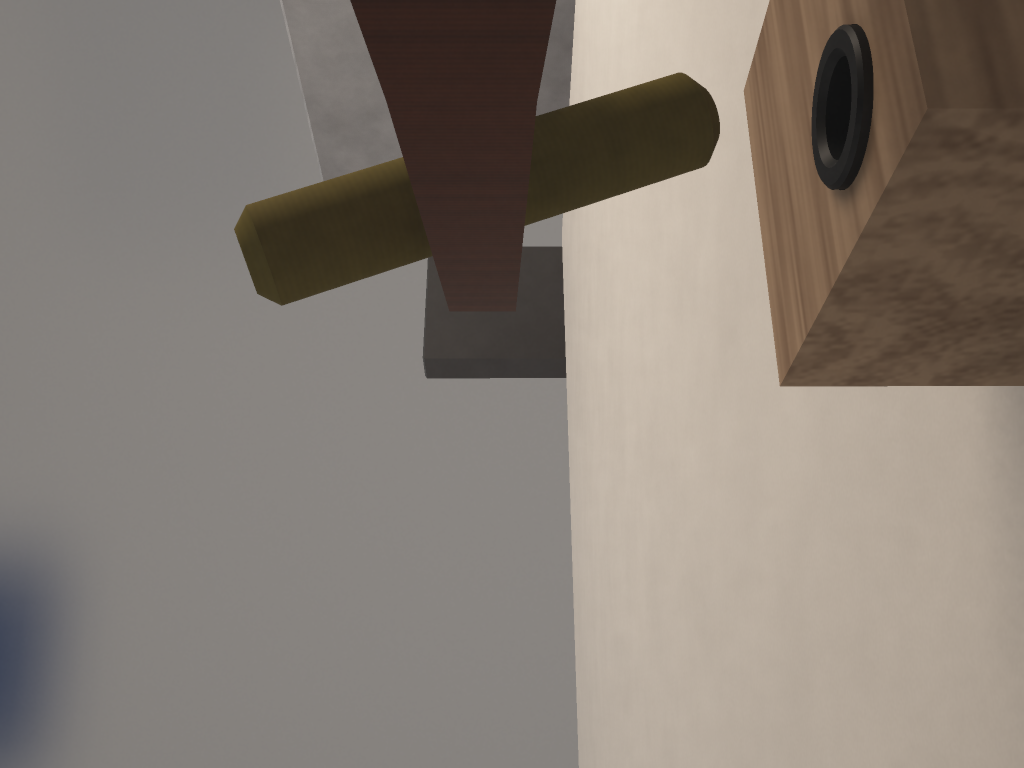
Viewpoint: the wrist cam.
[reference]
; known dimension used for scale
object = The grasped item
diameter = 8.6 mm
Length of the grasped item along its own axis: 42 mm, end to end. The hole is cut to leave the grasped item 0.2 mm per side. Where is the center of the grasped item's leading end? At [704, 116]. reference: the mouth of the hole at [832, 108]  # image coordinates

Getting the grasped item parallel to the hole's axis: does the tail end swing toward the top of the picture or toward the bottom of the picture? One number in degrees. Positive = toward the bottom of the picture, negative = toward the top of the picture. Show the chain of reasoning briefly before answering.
Leading end at [704, 116]
30 mm back along its center line: [389, 216]
If it were straight, that would be at [370, 116]
The difference has a component of 94.7 px toward the bottom of the picture
At about 11.72 px/mm, that's 94.7 / 11.72 = 8.1 mm
Its tail end leans asin(8.1 / 30) = 16° that way, so its leading end points toward the top of the picture
Answer: -16
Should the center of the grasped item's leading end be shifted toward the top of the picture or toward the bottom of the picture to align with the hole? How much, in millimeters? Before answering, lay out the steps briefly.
Leading end at [704, 116], hole at [832, 108]
Gap along the axis ≈ 11.7 mm
Pushed straight in, it lands at [834, 115]
Its miss has a component of 7.1 px toward the bottom of the picture
Scale that way ≈ 11.5 px/mm
Offset = 7.1 / 11.5 = 0.6 mm
Answer: Up, 0.6 mm
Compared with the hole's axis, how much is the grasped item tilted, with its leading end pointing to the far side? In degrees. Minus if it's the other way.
17
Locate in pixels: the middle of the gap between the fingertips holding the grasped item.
[485, 212]
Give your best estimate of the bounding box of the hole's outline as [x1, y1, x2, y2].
[818, 56, 848, 160]
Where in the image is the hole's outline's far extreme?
[818, 108]
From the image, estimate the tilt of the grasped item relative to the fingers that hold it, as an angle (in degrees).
92°
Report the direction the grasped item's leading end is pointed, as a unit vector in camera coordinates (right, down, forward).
[0.92, -0.33, 0.20]
